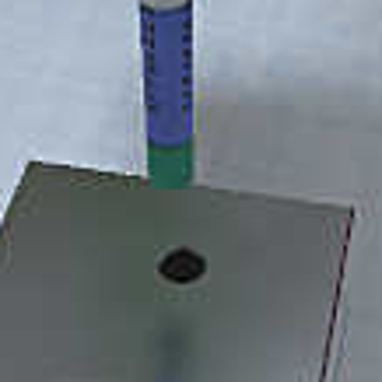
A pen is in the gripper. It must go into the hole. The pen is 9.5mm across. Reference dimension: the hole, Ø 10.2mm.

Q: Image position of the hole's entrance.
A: (182, 264)

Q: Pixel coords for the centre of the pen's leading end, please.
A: (171, 179)

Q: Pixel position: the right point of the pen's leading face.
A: (189, 178)

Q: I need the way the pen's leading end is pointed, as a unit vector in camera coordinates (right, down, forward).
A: [0.12, 0.63, 0.76]

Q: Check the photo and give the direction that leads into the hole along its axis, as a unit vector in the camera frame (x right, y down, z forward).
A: [0.12, 0.60, 0.79]

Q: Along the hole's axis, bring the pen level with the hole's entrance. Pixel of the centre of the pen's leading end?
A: (172, 265)

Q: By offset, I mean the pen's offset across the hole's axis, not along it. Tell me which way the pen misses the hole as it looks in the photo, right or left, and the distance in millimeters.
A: Left, 2.3 millimeters

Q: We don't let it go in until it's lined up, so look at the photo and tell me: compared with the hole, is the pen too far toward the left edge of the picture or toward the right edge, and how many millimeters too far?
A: Toward the left edge, 2.3 mm

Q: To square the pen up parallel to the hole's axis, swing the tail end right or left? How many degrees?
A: right, 0.6°

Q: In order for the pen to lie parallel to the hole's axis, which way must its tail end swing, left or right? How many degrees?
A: right, 0.6°

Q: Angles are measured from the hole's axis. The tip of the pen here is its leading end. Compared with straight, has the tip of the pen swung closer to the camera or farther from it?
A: closer

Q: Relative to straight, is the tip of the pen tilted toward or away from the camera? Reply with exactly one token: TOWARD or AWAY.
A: TOWARD
